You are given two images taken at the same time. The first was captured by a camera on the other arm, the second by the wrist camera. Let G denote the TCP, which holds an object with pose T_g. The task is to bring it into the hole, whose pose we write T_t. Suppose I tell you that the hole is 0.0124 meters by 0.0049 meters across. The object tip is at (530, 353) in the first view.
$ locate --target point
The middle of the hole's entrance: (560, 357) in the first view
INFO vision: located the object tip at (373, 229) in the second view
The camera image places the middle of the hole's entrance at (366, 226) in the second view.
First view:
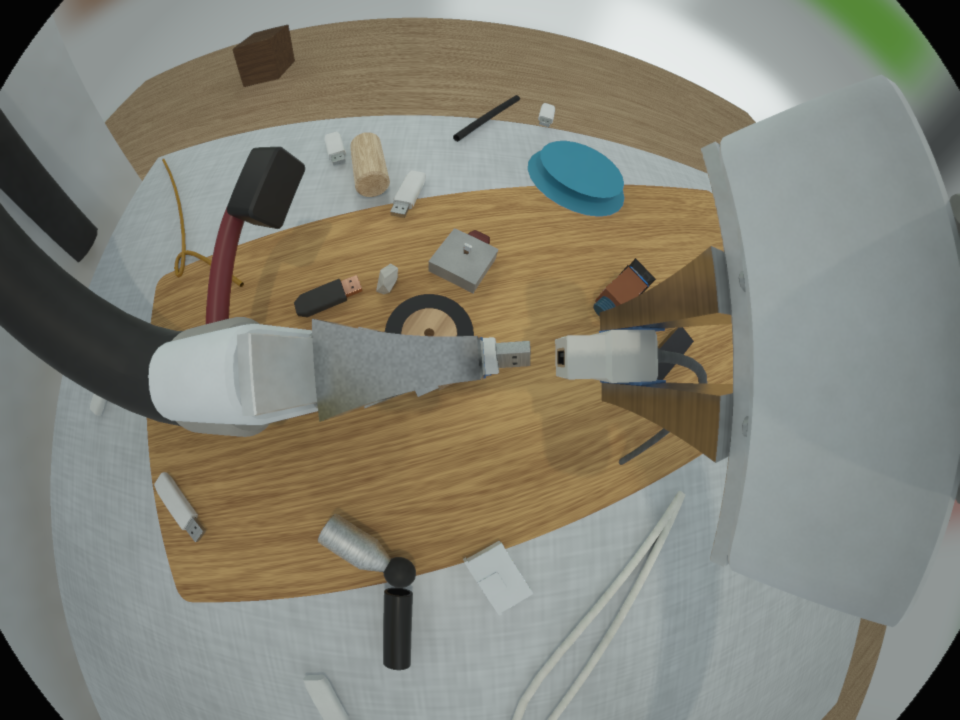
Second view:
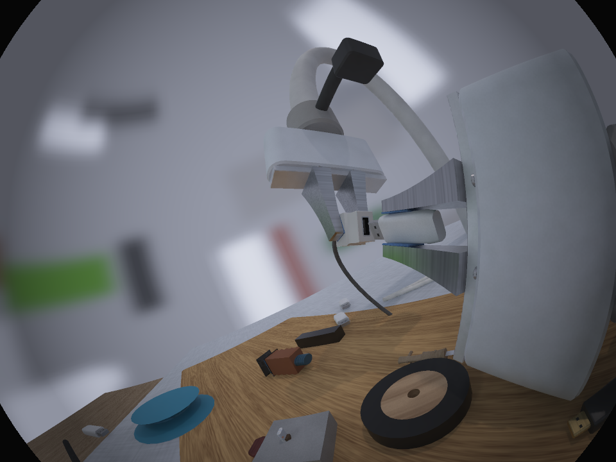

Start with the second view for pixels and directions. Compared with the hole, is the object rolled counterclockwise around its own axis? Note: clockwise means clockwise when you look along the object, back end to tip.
Yes
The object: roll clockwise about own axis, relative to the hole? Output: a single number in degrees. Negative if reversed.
-26
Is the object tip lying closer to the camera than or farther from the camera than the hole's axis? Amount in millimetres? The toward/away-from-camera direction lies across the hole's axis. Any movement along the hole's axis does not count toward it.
2.1 mm closer
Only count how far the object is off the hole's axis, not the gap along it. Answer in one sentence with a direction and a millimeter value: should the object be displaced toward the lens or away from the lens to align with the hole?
It should be displaced 2.1 mm away from the lens.
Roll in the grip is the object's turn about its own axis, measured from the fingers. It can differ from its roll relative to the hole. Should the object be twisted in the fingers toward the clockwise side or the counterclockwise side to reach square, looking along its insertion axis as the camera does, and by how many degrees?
the clockwise side, 26 degrees
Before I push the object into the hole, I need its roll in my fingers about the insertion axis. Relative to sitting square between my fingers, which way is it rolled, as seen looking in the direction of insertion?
Counterclockwise
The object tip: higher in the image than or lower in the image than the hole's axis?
Lower
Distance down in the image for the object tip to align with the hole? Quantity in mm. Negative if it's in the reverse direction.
-3.4
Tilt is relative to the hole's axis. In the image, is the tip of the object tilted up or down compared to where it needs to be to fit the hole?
up
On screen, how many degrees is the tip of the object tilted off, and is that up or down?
5°, up
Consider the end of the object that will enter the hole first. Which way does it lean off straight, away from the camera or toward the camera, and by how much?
Toward the camera, 2°
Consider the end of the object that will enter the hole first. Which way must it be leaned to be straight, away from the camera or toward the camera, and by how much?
Away from the camera, 2°
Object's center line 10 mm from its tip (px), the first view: (502, 355)
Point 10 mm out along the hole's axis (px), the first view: (532, 358)
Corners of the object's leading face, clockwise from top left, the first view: (529, 340), (530, 351), (530, 366), (529, 355)
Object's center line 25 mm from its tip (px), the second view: (401, 228)
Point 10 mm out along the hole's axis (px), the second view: (374, 224)
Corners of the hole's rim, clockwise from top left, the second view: (362, 217), (368, 217), (369, 235), (363, 235)
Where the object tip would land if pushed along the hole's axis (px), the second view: (364, 231)
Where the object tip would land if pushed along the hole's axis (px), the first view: (558, 353)
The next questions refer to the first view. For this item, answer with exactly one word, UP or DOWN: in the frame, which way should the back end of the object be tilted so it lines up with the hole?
UP
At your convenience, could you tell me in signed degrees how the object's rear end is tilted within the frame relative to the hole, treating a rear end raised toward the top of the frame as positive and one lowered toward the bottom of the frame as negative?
-3°
